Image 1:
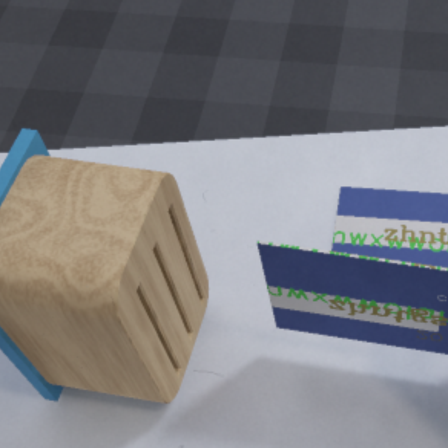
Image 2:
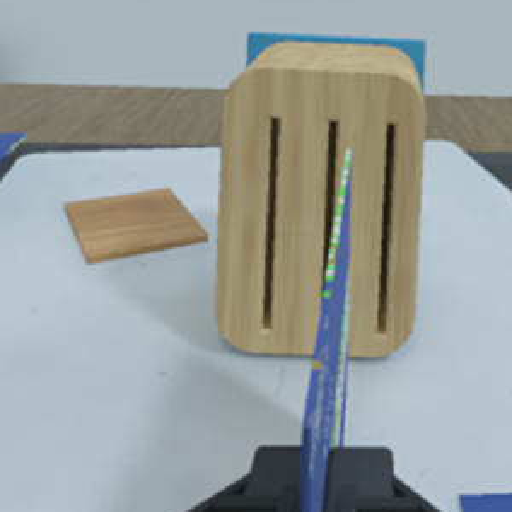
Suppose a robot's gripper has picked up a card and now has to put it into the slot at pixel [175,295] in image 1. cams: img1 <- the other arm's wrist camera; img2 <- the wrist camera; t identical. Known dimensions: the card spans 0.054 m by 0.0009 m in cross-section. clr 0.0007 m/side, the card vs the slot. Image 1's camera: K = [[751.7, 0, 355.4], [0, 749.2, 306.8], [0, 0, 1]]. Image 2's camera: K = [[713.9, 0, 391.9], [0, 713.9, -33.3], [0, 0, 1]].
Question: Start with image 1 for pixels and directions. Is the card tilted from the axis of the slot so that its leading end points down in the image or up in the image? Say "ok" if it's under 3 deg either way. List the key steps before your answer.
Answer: Leading end at [267, 288]
50 mm back along its center line: [418, 311]
If it were straight, that would be at [418, 311]
The difference has a component of 0.0 px up in the image
At about 3.1 px/mm, that's 0.0 / 3.1 = 0.0 mm
Its rear end leans asin(0.0 / 50) = 0° that way
So: ok
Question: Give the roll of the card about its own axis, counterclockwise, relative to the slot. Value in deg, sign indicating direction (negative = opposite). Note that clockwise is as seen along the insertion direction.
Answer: +2
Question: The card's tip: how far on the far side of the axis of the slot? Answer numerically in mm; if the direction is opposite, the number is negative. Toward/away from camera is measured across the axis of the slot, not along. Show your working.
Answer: Image 1: leading end at [267, 288], slot at [175, 295]
Image 2: leading end at [347, 273], slot at [328, 228]
Let g be the gap along the axis, d the offset away from image 1's camera, and s the offset downward in image 1
s ≈ -6.9 mm
In image 1 it looks 28.7 mm out along the axis: 0.94 g + 0.33 d = 28.7
In image 2 it looks 5.8 mm across the axis (right is positive): 0.62 d - 0.79 s = 5.8
Solving: g = 30.3 mm, d = 0.6 mm
So: +0.6
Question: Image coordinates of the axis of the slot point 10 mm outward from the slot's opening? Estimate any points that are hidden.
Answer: [204, 299]
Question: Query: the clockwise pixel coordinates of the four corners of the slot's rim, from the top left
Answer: [156, 243], [192, 332], [190, 338], [154, 249]
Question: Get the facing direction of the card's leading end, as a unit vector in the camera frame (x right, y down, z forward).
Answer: [-0.98, -0.15, 0.10]
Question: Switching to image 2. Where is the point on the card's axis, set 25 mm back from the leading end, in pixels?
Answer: [340, 338]
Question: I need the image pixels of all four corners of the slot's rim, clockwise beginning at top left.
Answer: [328, 122], [337, 122], [327, 332], [319, 332]
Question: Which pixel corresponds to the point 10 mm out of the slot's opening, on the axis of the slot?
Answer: [324, 244]
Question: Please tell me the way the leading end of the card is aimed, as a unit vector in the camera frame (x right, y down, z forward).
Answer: [-0.01, -0.04, 1.00]
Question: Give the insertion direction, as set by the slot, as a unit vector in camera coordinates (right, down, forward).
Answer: [-0.01, -0.04, 1.00]
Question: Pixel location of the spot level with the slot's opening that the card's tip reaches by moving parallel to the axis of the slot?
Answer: [352, 217]
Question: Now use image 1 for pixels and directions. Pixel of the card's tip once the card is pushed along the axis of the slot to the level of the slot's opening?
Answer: [179, 274]
